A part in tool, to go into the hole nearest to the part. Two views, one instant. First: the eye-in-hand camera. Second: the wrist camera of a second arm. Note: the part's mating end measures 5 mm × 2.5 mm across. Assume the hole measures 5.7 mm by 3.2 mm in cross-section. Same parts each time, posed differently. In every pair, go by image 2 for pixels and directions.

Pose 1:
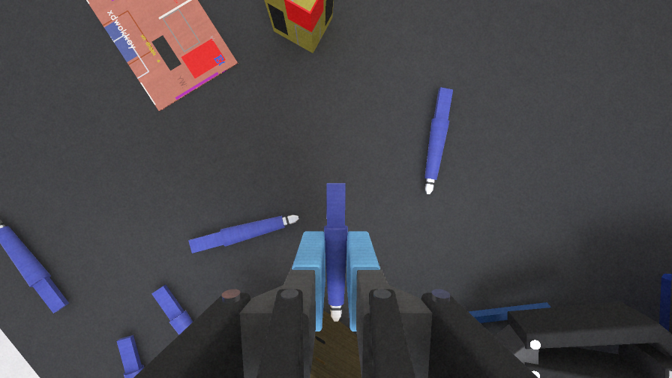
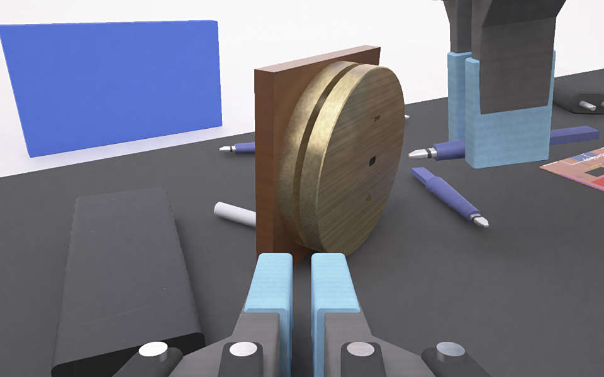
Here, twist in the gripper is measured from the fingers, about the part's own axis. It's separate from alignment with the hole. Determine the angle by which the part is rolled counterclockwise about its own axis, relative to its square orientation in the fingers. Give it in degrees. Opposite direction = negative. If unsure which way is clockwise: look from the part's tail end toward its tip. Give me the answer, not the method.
-1
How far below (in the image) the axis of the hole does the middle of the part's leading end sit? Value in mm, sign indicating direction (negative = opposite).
-5
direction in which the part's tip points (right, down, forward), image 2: [-0.99, 0.13, 0.06]

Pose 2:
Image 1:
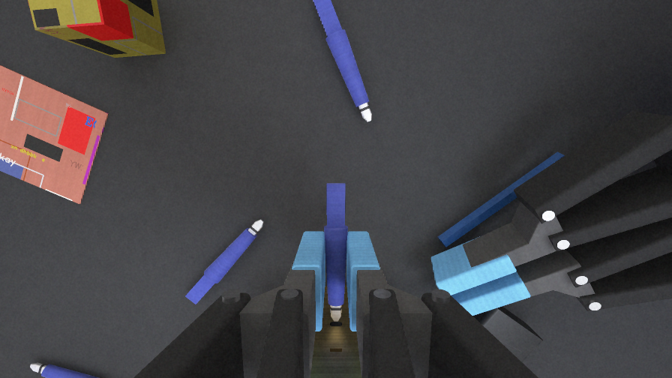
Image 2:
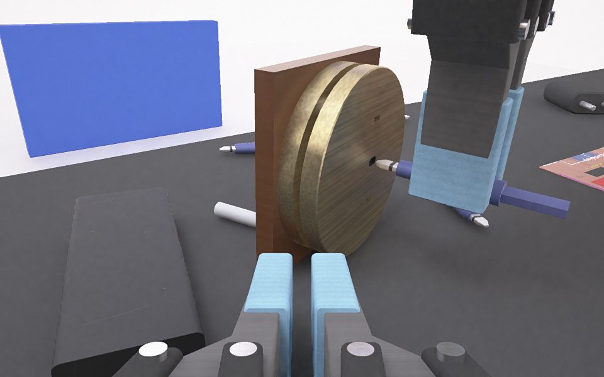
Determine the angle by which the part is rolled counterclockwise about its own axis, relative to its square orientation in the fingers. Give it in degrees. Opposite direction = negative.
0
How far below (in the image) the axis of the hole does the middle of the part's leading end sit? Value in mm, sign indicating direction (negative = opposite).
0
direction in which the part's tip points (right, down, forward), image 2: [-0.84, -0.26, 0.48]

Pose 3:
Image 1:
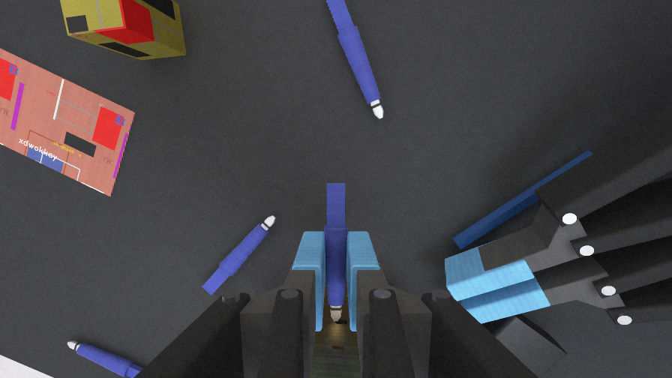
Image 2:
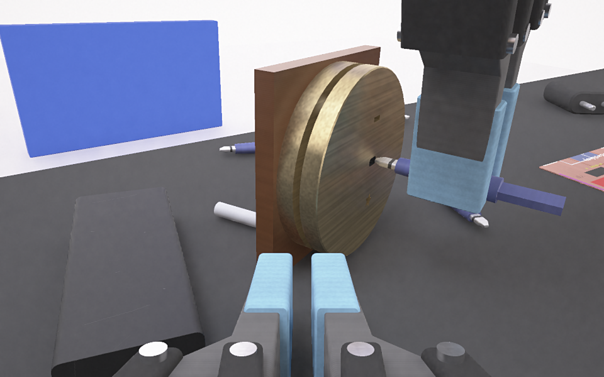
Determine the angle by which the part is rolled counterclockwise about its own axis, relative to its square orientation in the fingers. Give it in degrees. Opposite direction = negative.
0
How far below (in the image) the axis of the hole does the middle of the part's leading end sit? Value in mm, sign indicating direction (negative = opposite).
-1
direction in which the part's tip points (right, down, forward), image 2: [-0.84, -0.26, 0.48]

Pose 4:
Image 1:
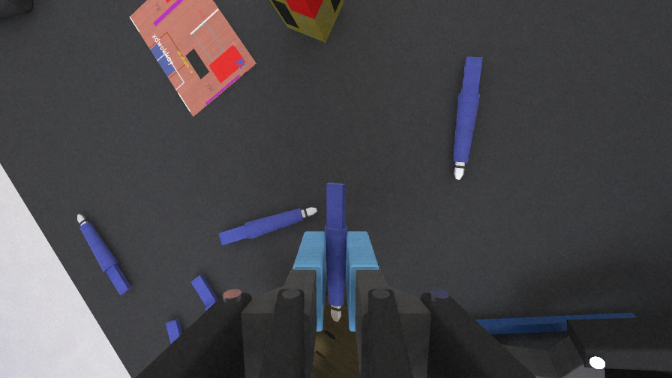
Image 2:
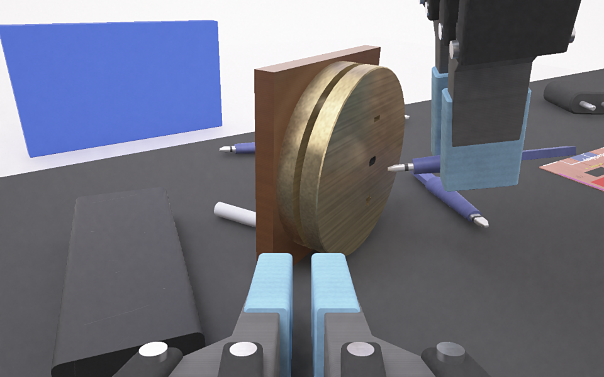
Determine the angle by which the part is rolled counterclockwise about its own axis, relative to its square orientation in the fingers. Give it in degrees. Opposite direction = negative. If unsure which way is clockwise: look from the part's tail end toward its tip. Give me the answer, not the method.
-30
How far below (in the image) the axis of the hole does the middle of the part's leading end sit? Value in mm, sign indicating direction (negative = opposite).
1
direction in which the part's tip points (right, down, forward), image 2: [-0.99, 0.10, 0.14]
